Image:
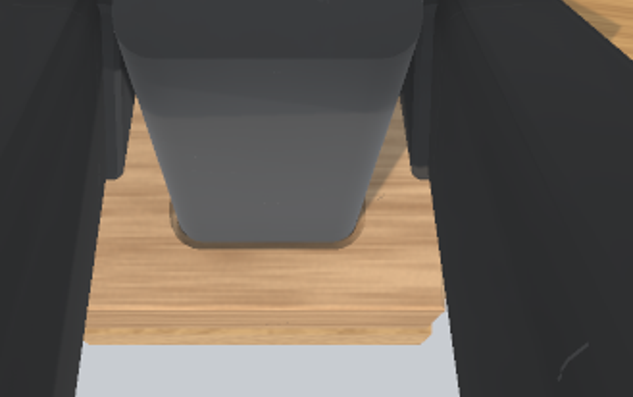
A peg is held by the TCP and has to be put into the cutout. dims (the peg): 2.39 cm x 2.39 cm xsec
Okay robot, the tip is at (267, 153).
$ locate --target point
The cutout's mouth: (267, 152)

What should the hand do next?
It's lined up and straight, so guide it straight in.
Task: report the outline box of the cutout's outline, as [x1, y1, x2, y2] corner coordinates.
[176, 64, 358, 242]
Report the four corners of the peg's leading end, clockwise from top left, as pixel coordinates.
(180, 66), (355, 66), (357, 241), (178, 241)
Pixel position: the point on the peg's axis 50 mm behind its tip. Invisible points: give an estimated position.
(267, 71)
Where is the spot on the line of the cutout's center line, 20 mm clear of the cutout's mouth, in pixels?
(267, 124)
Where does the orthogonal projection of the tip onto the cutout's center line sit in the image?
(267, 152)
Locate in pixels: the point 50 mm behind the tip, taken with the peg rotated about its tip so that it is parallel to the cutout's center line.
(267, 73)
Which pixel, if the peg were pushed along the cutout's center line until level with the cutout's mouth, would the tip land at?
(267, 153)
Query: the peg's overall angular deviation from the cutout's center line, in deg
0°
